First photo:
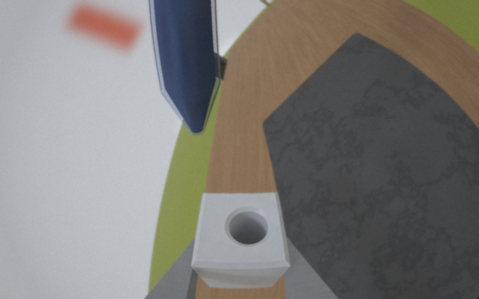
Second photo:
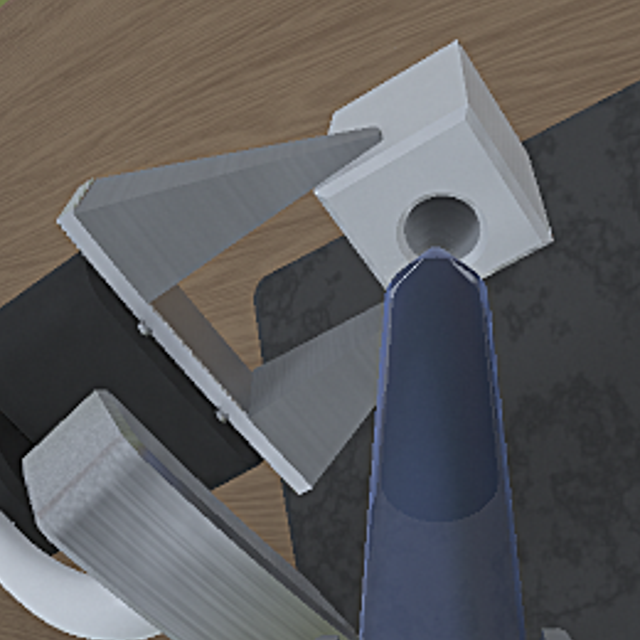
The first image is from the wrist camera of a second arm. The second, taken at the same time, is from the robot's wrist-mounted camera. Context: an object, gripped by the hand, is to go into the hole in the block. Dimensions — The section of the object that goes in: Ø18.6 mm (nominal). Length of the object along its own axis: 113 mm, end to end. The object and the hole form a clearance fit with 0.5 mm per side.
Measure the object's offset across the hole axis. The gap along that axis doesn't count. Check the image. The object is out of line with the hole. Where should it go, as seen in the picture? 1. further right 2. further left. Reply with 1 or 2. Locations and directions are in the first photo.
1

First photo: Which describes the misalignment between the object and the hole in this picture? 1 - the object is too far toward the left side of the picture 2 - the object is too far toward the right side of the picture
1

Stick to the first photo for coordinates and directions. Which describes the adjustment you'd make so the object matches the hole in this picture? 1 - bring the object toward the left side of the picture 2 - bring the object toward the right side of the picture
2

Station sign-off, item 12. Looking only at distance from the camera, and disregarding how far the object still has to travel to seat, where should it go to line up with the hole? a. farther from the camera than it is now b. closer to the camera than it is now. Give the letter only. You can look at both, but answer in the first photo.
b

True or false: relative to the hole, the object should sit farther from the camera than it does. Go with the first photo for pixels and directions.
False
